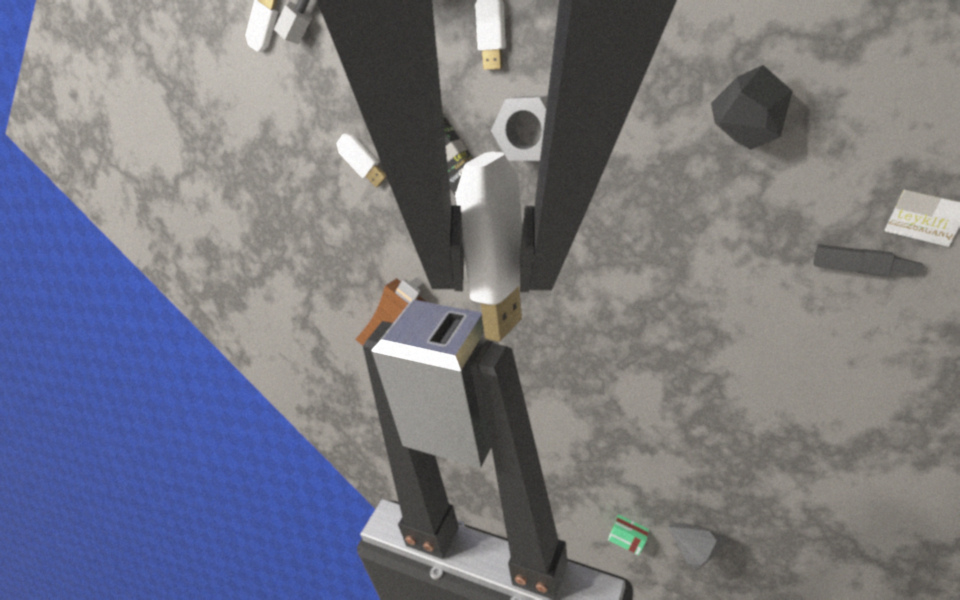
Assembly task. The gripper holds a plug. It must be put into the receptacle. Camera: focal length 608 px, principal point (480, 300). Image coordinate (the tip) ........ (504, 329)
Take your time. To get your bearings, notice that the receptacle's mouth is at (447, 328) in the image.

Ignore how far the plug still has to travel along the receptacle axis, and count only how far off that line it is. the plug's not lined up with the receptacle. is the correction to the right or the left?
to the left

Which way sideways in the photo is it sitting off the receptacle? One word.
right

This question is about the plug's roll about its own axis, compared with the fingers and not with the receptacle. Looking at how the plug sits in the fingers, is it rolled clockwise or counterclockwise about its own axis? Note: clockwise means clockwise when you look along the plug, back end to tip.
Clockwise

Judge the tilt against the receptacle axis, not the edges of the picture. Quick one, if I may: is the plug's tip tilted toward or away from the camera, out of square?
Toward

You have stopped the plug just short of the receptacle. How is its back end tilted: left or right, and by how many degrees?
Right, 2°

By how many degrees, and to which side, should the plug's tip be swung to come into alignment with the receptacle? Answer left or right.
2 degrees, right

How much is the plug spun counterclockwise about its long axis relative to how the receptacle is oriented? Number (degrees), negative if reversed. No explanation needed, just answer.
-7

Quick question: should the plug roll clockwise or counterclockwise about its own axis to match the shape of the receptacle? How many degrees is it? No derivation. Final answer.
Counterclockwise, 7°

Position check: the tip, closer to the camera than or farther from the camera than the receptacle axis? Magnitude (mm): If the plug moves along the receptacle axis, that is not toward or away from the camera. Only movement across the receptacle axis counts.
Closer, 8.1 mm

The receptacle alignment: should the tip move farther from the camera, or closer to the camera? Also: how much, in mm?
Farther, 8.1 mm

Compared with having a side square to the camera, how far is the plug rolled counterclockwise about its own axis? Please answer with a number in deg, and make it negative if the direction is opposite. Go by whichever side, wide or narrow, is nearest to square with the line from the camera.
-33

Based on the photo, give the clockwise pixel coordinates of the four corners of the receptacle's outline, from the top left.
(449, 312), (464, 315), (445, 345), (428, 341)

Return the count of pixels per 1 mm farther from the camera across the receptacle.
2.4

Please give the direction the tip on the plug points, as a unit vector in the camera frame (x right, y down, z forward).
[0.11, 0.87, 0.48]

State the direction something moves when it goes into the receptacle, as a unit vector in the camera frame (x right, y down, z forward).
[0.13, 0.78, 0.61]

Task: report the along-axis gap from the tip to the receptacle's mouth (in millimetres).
3.2 mm

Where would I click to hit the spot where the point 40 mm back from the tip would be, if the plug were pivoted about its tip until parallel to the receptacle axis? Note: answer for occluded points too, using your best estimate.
(485, 191)

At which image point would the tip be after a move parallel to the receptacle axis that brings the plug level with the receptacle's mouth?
(505, 338)
